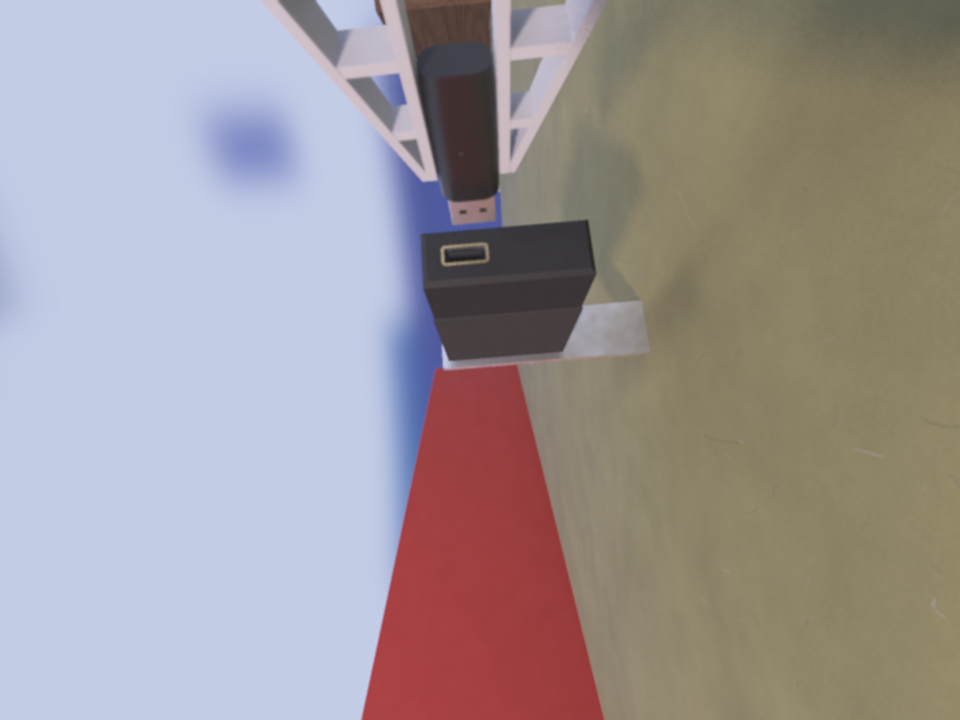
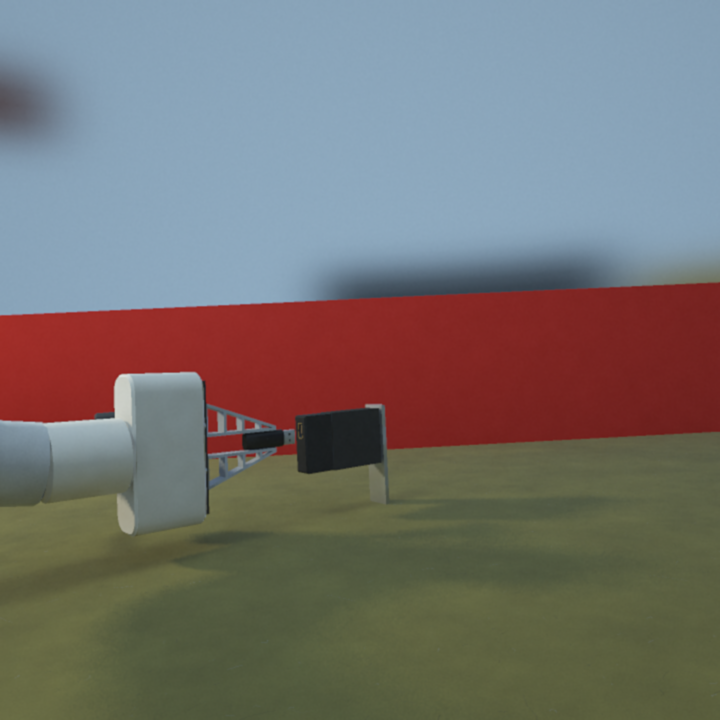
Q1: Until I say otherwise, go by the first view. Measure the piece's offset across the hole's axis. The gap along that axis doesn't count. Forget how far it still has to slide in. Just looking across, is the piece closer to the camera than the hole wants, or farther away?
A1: farther away
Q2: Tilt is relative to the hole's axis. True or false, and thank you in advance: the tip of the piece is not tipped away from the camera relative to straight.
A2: True
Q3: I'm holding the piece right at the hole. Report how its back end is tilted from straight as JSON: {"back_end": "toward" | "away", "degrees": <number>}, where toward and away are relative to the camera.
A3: {"back_end": "away", "degrees": 3}
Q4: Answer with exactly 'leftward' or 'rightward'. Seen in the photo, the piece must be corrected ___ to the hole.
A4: leftward
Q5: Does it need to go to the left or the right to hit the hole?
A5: left
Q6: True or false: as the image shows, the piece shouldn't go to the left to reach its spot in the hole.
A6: False
